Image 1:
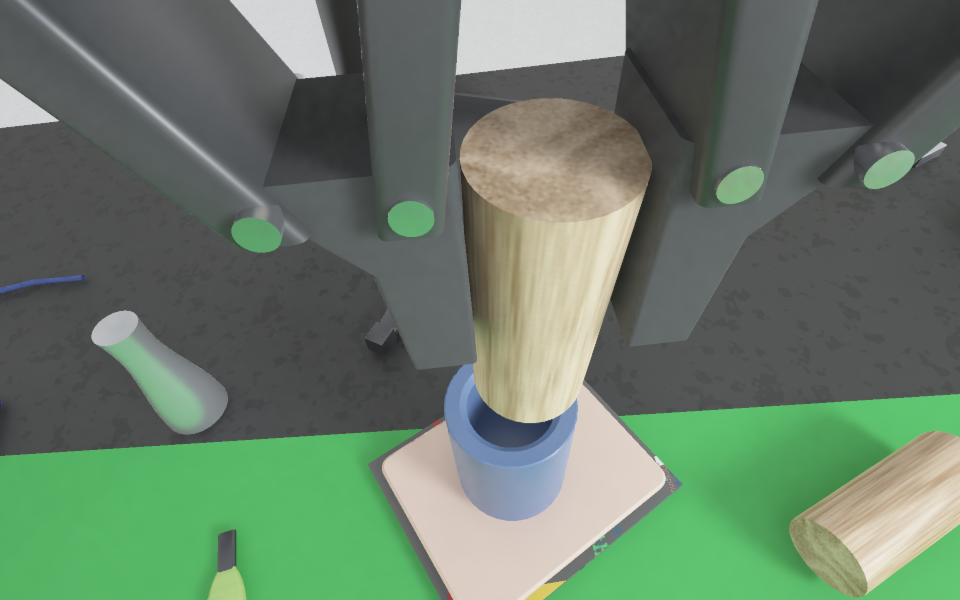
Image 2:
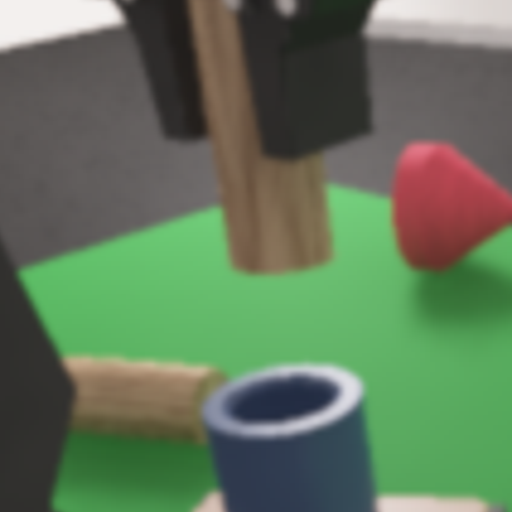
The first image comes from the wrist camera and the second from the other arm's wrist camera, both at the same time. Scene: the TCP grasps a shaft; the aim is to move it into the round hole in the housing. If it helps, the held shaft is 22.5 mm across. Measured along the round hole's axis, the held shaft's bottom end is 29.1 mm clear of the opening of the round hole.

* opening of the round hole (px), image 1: (510,402)
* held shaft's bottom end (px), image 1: (527,371)
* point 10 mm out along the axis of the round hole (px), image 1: (510,383)
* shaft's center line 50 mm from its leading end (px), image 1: (550,188)
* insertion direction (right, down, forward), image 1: [0.05, 0.63, 0.78]
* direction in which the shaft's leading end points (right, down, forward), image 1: [0.02, 0.58, 0.81]
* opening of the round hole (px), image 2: (282,398)
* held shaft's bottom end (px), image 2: (282,260)
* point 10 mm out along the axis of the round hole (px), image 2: (275,357)
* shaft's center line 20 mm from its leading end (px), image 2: (270,168)
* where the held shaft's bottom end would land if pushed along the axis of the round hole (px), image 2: (303,381)
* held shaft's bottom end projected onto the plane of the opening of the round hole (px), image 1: (525,431)

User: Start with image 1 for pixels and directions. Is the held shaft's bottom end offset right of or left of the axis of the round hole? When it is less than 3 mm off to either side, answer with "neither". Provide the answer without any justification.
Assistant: right

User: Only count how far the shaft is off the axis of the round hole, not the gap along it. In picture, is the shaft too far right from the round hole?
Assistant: Yes

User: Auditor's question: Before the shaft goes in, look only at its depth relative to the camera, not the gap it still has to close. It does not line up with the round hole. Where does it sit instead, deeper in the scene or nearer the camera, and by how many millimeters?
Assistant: Nearer the camera, 8 mm

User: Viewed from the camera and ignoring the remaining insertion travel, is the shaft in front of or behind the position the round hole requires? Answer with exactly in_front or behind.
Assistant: in_front

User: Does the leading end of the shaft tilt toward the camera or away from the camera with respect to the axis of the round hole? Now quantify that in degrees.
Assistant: away, 3°

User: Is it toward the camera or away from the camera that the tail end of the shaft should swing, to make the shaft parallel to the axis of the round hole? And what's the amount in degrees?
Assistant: away, 3°

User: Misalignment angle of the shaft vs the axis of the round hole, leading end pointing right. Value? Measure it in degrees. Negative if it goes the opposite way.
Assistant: -2

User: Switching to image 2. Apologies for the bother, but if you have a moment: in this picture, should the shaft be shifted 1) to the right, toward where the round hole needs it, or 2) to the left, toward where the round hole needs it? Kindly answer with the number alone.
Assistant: 2

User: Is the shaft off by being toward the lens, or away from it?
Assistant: Away from the lens, 7 mm.

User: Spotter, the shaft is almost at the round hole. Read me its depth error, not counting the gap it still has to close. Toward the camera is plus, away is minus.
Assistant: -7 mm
